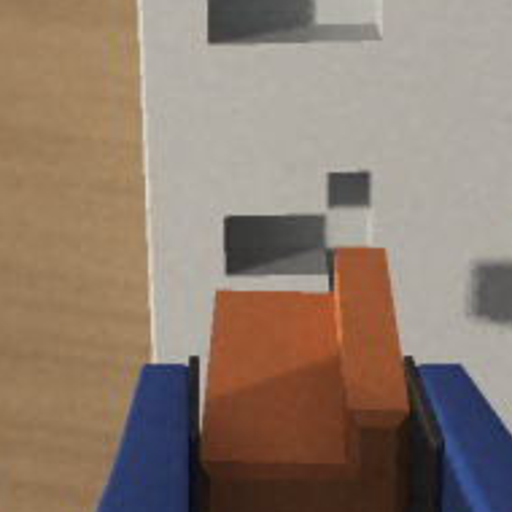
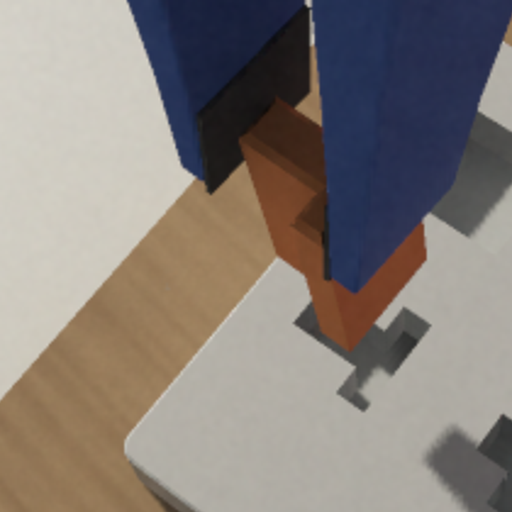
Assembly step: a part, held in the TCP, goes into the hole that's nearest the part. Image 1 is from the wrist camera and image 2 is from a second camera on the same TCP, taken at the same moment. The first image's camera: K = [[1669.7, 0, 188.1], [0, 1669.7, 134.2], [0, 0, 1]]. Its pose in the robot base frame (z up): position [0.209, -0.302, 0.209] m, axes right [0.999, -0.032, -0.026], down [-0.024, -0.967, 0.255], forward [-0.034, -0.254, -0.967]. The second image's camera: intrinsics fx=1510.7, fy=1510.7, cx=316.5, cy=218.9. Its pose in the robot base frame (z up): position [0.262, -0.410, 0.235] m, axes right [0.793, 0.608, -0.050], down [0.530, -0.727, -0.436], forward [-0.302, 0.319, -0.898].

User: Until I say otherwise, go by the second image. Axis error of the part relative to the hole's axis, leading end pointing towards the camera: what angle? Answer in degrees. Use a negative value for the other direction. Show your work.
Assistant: If it were straight, the part would be seen about 24° from end-on
It's seen about 23° from end-on
Its back end leans 24 - 23 = 1° towards the camera, so its leading end points away from the camera
Answer: -1
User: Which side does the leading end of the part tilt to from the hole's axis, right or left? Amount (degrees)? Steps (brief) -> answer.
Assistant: Leading end at (341, 273)
30 mm back along its center line: (313, 160)
If it were straight, that would be at (330, 154)
The difference has a component of 17.2 px left
At about 9.89 px/mm, that's 17.2 / 9.89 = 1.7 mm
Its back end leans asin(1.7 / 30) = 3° that way, so its leading end points right
Answer: right, 3 degrees
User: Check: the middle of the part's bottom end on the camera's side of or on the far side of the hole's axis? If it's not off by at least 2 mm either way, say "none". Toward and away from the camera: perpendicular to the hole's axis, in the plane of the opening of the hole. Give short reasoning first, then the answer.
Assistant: The second image: leading end at (341, 273), hole at (352, 336)
The first image: leading end at (298, 319), hole at (298, 244)
Let g be the gap along the axis, d the offset away from the second image's camera, and s the offset to the right in the second image
s ≈ -0.7 mm
In the second image it looks 7.5 mm out along the axis: 0.37 g + 0.93 d = 7.5
In the first image it looks 6.5 mm out along the axis: 0.32 g - 0.77 d - 0.56 s = 6.5
Solving: g = 19.7 mm, d = 0.2 mm
Answer: none
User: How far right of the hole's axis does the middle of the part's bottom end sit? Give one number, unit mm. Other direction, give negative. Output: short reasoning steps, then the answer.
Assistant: Leading end at (341, 273), hole at (352, 336)
Gap along the axis ≈ 19.8 mm
Pushed straight in, it lands at (346, 335)
Its miss has a component of 5.7 px left
Scale that way ≈ 7.65 px/mm
Offset = 5.7 / 7.65 = 0.7 mm
Answer: -0.7
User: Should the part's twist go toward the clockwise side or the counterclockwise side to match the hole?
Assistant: counterclockwise
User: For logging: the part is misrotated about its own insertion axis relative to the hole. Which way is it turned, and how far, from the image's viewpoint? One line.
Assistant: clockwise 2 degrees
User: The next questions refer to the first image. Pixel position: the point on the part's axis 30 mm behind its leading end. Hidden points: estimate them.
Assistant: (301, 492)
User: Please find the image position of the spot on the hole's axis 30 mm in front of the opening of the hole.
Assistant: (312, 360)
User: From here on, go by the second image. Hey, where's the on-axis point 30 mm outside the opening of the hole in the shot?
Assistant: (344, 239)
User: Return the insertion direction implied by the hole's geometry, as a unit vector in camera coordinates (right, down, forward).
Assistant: [0.05, 0.44, 0.90]
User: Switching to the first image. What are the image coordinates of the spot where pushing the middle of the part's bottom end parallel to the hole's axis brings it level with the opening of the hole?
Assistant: (291, 247)
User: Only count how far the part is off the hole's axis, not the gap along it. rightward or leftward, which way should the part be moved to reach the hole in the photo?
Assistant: rightward
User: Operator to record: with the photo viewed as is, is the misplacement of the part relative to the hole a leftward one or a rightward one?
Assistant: Leftward
